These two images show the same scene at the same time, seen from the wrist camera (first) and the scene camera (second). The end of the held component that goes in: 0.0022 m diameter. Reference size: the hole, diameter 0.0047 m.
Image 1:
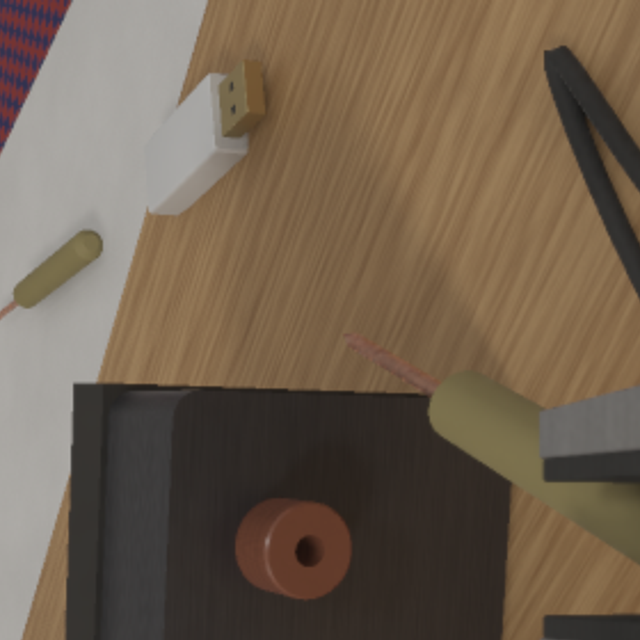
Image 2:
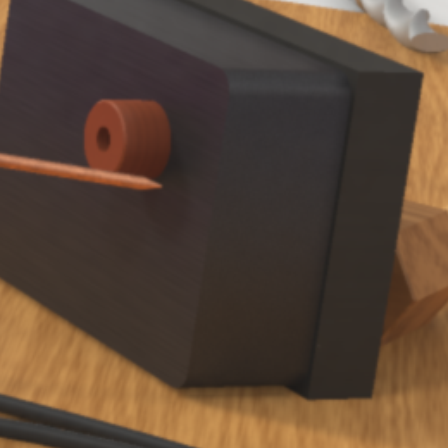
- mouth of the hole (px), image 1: [309, 551]
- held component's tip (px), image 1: [344, 334]
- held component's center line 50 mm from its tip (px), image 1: [533, 448]
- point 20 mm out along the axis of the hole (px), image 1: [384, 566]
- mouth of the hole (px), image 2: [103, 139]
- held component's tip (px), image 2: [161, 186]
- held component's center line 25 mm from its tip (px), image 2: [19, 163]
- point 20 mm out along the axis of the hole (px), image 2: [5, 138]
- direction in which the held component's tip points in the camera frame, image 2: [0.98, 0.17, 0.14]
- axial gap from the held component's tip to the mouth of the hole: 6.7 mm
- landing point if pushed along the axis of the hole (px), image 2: [195, 186]
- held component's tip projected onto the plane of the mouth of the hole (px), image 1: [319, 336]

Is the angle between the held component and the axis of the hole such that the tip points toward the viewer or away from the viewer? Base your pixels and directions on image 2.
toward

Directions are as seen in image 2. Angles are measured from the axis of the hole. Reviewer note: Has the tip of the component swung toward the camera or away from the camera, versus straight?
The tip has swung 15° toward the camera.

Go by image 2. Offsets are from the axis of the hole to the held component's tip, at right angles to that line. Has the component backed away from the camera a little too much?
No

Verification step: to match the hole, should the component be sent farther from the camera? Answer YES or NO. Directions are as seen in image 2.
YES

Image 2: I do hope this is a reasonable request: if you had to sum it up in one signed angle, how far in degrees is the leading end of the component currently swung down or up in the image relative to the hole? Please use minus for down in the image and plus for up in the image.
-8°

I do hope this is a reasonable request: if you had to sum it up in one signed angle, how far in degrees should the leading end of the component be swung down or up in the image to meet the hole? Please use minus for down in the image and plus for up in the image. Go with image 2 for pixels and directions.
+8°

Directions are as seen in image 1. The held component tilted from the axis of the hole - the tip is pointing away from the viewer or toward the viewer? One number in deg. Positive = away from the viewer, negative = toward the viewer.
4

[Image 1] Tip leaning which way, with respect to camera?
Away from the camera.
